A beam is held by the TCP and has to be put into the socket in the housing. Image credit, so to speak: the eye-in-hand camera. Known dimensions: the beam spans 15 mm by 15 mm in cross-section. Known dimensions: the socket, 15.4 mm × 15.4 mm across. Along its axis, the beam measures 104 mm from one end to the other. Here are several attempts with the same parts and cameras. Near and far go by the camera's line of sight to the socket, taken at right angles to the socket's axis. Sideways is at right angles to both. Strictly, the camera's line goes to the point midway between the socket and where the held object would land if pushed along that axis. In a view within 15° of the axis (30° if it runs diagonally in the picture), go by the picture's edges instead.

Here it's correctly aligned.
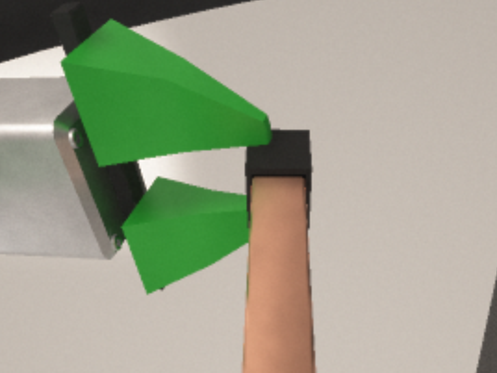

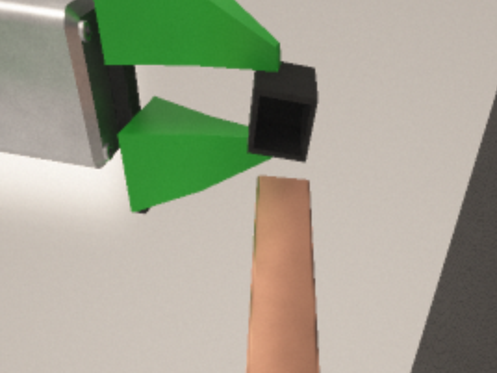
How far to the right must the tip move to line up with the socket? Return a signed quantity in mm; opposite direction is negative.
0

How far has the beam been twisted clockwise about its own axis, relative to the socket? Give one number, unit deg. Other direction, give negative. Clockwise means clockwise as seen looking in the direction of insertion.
-4

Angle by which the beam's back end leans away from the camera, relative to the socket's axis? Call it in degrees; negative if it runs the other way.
0

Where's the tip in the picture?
(281, 202)

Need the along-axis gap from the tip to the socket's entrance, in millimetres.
24 mm

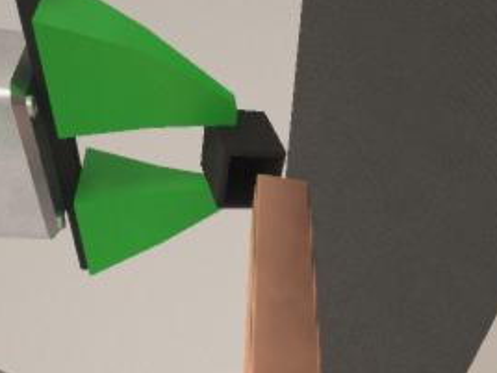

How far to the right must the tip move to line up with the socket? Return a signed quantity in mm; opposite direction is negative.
-5

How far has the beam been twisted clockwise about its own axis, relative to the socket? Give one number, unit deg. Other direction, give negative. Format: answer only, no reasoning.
-3

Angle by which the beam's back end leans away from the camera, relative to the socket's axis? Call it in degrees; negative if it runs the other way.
-12

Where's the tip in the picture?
(279, 202)

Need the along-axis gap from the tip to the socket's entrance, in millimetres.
13 mm

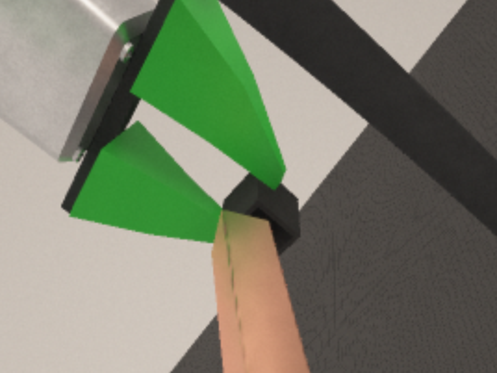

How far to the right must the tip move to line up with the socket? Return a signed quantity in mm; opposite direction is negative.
6

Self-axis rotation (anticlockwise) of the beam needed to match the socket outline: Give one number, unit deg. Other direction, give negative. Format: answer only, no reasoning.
-26

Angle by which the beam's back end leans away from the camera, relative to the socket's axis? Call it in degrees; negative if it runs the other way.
-8

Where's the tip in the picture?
(240, 238)

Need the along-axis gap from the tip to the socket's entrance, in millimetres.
11 mm

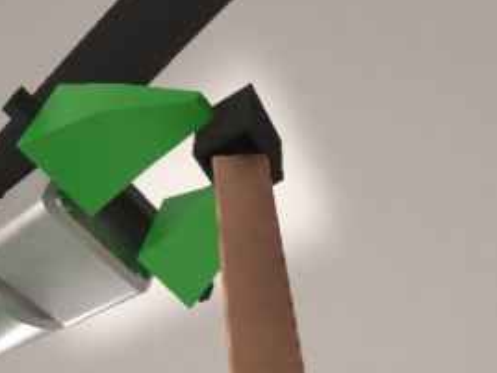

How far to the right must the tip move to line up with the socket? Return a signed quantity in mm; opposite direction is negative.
-1

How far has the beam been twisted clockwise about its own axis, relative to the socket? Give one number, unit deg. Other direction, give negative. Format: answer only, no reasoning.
28

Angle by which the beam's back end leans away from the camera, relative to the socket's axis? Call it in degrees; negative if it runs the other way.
3

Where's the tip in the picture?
(241, 180)

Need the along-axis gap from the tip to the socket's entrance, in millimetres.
4 mm

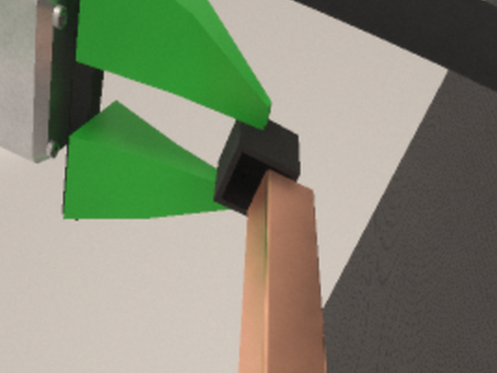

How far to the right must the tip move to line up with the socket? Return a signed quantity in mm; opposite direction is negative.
-7

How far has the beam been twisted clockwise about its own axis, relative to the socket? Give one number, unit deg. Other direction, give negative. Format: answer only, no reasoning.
-1

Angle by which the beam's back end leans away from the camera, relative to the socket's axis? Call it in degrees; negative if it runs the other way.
0

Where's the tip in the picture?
(280, 202)

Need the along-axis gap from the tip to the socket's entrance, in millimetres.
1 mm

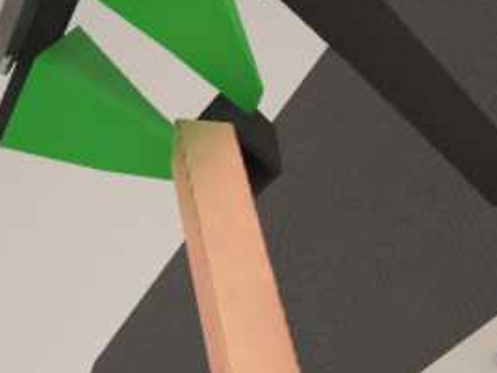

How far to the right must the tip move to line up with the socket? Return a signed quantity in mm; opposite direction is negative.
9

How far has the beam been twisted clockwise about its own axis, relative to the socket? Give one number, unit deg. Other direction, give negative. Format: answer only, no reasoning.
-34

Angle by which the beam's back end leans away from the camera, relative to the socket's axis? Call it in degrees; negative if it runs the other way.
7

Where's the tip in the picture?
(201, 147)

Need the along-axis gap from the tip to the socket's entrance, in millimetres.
2 mm

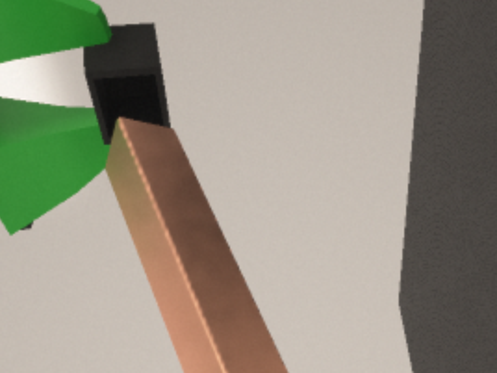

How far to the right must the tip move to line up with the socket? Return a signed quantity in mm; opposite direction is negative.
-1

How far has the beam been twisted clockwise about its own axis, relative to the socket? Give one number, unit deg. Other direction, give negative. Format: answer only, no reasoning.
26

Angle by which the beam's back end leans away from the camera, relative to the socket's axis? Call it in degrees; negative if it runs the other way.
6

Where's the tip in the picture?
(140, 150)

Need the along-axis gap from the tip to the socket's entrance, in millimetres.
16 mm
